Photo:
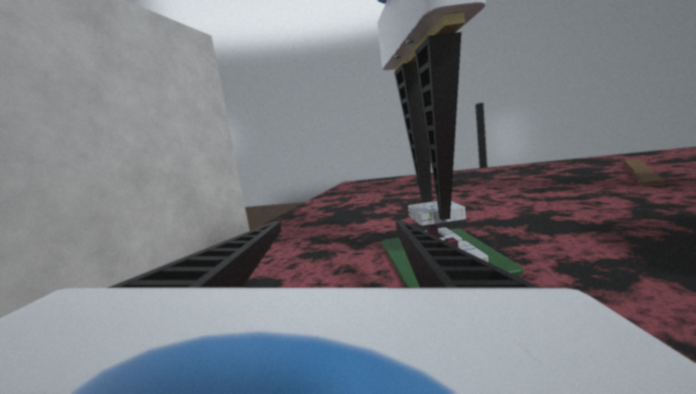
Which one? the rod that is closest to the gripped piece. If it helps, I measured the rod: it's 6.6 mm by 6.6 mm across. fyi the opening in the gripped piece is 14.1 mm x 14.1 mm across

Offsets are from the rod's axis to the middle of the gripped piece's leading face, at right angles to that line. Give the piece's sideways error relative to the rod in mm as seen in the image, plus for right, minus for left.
+3 mm
